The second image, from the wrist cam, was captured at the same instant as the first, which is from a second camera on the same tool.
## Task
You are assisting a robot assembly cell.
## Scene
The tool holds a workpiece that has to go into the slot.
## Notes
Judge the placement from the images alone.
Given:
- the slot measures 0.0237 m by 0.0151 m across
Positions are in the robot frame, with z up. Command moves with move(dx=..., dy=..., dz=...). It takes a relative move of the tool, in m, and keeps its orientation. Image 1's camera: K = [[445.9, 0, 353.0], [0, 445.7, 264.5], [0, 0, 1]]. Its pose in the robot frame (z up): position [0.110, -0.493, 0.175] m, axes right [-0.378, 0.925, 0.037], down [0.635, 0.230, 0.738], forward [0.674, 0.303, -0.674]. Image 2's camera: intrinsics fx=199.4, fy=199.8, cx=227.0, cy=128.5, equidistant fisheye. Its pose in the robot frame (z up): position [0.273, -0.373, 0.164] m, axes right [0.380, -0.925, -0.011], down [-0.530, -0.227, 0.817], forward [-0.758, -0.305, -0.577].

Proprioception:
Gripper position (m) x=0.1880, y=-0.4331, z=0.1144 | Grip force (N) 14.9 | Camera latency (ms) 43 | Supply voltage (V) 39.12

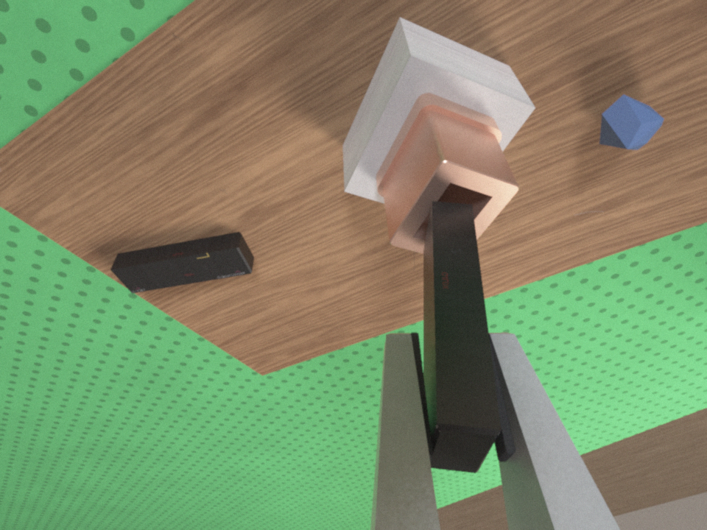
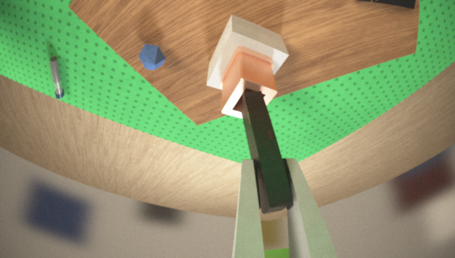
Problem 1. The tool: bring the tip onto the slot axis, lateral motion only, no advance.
move(dx=-0.0031, dy=0.0002, dz=0.0000)
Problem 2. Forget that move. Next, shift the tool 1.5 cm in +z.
move(dx=0.0000, dy=0.0000, dz=0.0150)
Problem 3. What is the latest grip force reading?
14.9 N
